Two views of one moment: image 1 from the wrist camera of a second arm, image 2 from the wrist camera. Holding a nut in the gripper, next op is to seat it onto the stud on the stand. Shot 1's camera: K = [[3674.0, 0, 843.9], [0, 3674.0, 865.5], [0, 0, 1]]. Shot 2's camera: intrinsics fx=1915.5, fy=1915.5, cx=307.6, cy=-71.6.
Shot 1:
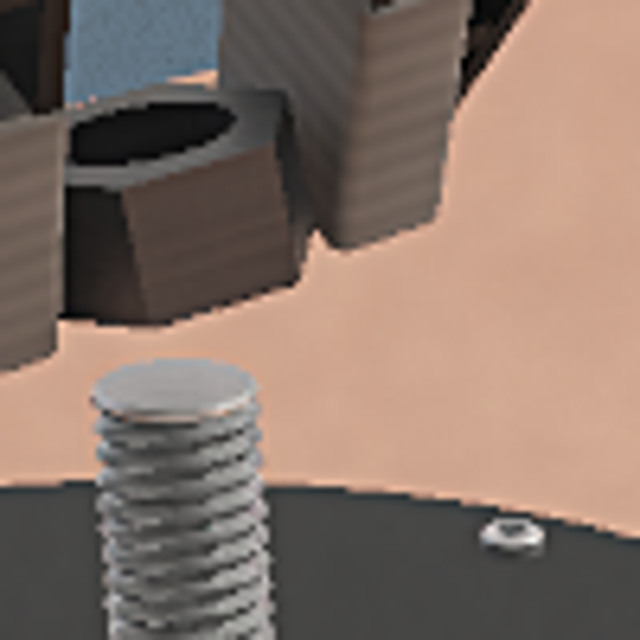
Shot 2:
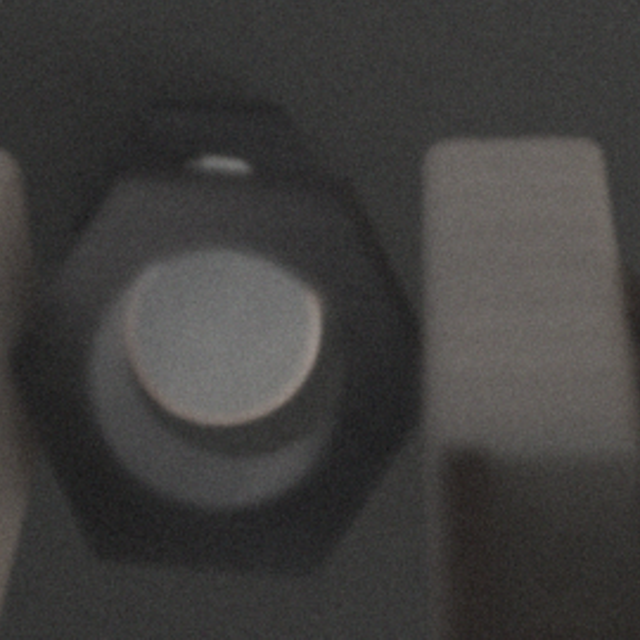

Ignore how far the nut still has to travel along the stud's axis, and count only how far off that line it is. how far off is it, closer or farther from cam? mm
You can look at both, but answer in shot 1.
farther, 0.8 mm

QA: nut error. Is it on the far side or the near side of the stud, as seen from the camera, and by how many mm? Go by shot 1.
Far side, 0.8 mm

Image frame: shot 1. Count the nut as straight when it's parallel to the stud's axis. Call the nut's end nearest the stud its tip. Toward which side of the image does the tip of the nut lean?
Right

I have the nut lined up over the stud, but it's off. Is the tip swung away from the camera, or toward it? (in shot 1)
Away from the camera.

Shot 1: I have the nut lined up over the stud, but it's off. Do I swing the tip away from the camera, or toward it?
Toward the camera.

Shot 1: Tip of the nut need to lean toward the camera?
Yes
